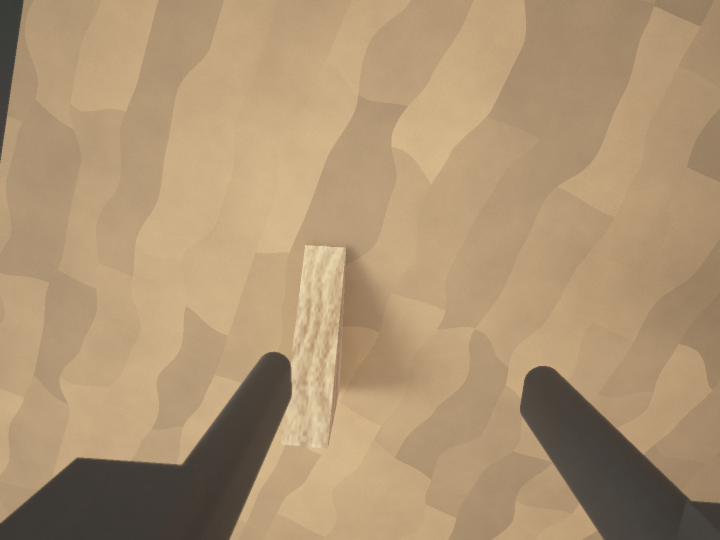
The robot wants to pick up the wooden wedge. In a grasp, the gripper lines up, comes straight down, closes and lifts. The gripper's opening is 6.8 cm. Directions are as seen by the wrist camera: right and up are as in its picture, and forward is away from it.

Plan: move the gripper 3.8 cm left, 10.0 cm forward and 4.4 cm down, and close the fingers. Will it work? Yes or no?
Yes

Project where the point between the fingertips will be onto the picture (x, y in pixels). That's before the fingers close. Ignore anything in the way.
(320, 397)
